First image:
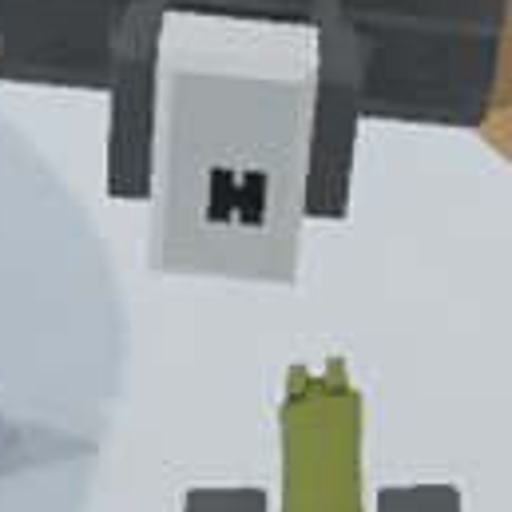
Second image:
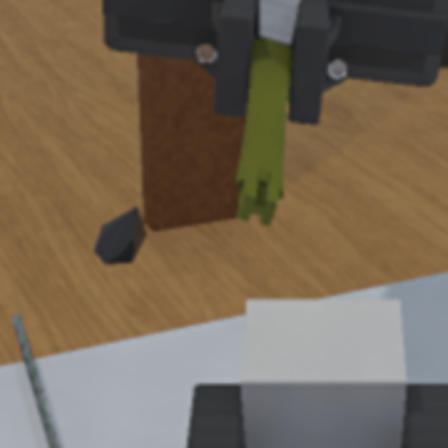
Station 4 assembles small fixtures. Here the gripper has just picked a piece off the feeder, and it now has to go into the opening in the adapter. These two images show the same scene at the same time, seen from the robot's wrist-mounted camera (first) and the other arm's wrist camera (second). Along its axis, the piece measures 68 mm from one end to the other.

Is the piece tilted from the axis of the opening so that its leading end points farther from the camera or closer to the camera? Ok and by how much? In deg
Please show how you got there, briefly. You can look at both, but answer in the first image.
Leading end at (320, 385)
20 mm back along its center line: (321, 462)
If it were straight, that would be at (323, 480)
The difference has a component of 17.9 px closer to the camera
At about 8.69 px/mm, that's 17.9 / 8.69 = 2.1 mm
Its rear end leans asin(2.1 / 20) = 6° that way, so its leading end points farther from the camera
Final answer: farther, 6°

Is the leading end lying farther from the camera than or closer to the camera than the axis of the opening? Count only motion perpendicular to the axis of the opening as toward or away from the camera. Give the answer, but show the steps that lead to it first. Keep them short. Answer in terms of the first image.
The first image: leading end at (320, 385), opening at (237, 197)
The second image: leading end at (257, 210), opening at (314, 385)
Let g be the gap along the axis, d the offset away from the first image's camera, and s the offset to the right in the first image
s ≈ 10.4 mm
In the first image it looks 19.2 mm out along the axis: 0.37 g + 0.93 d - 0.06 s = 19.2
In the second image it looks 31.5 mm out along the axis: 0.7 g - 0.71 d + 0.04 s = 31.5
Solving: g = 47.0 mm, d = 2.6 mm
Final answer: farther

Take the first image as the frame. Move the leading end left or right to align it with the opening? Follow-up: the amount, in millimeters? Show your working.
Leading end at (320, 385), opening at (237, 197)
Gap along the axis ≈ 46.8 mm
Pushed straight in, it lands at (315, 219)
Its miss has a component of 78.3 px right
Scale that way ≈ 7.53 px/mm
Offset = 78.3 / 7.53 = 10.4 mm
Final answer: left, 10.4 mm

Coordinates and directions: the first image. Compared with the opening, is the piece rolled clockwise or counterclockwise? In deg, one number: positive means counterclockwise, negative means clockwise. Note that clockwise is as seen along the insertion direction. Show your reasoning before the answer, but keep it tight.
Across its leading end, its midline runs from (292, 390) to (348, 380)
Matched to the opening, that would run from (292, 382) to (349, 387)
So it's rolled about 17° counterclockwise
Final answer: 17

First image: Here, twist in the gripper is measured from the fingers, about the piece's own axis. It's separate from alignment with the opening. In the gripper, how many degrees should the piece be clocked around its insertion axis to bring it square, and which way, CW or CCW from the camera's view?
10° CW

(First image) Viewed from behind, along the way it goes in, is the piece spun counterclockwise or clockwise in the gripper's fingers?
counterclockwise
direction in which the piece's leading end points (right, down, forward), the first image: [0.00, -0.47, 0.88]
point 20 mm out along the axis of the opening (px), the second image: (315, 297)
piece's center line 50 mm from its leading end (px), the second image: (272, 52)
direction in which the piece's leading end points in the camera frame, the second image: [-0.02, 0.80, -0.60]
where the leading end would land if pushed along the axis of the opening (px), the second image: (243, 394)

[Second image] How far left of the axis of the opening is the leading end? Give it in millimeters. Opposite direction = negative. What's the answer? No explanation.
10.4
